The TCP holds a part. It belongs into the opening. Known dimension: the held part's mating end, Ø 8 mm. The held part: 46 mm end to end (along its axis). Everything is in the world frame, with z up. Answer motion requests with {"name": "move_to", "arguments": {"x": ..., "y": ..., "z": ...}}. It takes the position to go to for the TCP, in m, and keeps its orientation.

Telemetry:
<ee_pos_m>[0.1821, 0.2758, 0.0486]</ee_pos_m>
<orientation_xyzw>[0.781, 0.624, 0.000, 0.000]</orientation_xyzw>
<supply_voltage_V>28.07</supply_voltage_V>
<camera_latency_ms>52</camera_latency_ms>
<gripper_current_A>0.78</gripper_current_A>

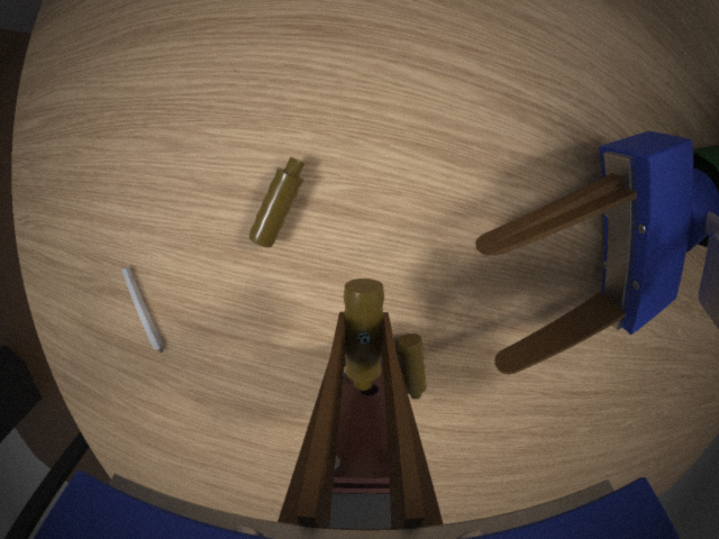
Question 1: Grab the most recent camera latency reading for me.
52 ms

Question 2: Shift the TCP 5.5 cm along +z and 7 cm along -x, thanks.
{"name": "move_to", "arguments": {"x": 0.1121, "y": 0.2758, "z": 0.1036}}
